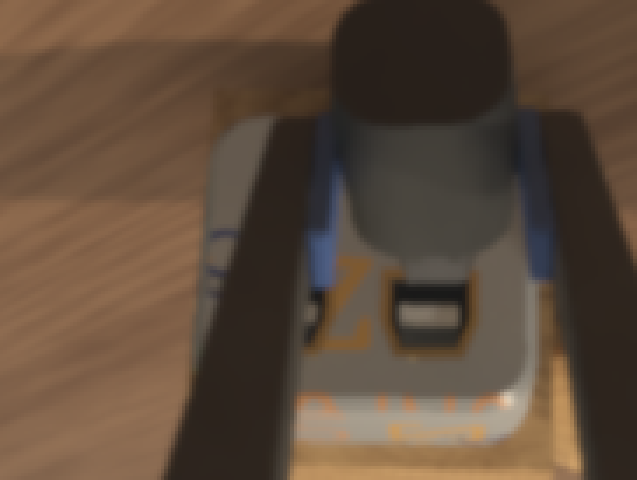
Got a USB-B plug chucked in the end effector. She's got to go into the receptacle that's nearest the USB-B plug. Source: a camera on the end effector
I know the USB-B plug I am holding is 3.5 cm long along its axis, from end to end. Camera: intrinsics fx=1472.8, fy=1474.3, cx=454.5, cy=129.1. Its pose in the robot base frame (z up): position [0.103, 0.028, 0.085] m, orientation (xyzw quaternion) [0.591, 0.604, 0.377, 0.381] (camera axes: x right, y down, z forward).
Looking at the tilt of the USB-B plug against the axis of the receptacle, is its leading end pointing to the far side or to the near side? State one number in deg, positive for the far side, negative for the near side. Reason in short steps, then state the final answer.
Leading end at [437, 248]
30 mm back along its center line: [423, 90]
If it were straight, that would be at [438, 112]
The difference has a component of 22.1 px to the far side
At about 11.44 px/mm, that's 22.1 / 11.44 = 1.9 mm
Its back end leans asin(1.9 / 30) = 4° that way, so its leading end points to the near side
=> -4

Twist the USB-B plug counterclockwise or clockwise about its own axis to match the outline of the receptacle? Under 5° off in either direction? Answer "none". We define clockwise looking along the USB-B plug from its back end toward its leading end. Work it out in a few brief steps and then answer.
Across its leading end, its midline runs from [396, 249] to [478, 246]
Matched to the receptacle, that would run from [396, 247] to [478, 248]
So it's rolled about 2° counterclockwise
=> none

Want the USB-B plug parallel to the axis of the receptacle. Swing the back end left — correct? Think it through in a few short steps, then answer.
Leading end at [437, 248]
30 mm back along its center line: [423, 90]
If it were straight, that would be at [438, 112]
The difference has a component of 14.1 px left
At about 12.75 px/mm, that's 14.1 / 12.75 = 1.1 mm
Its back end leans asin(1.1 / 30) = 2° that way, so its leading end points right
=> no

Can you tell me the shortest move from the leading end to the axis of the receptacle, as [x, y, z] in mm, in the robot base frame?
[0.0, -0.8, -0.1]

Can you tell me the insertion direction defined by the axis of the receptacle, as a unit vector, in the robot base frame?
[1.00, 0.00, 0.00]

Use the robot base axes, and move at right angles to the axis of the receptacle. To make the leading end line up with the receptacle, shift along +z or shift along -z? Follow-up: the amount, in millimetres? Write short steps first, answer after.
Move right ≈ -0.8 mm, along [0.00, 1.00, -0.02]
Move to the far side ≈ 0.1 mm, along [0.00, -0.02, -1.00]
z: -0.8 × -0.02 + 0.1 × -1.0 = -0.1 mm
=> -z, 0.1 mm

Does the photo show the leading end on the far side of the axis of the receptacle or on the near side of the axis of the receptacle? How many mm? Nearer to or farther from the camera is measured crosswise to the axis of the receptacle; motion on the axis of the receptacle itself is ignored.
near side, 0.1 mm

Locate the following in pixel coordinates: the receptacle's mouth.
[429, 313]

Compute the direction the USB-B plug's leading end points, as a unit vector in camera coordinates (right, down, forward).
[0.02, 0.48, 0.88]

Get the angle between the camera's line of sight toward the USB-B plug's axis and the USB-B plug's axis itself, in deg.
24°

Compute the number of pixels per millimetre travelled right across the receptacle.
9.2

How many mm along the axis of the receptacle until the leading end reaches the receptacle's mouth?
20.3 mm

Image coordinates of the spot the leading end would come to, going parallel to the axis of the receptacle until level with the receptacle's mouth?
[437, 314]
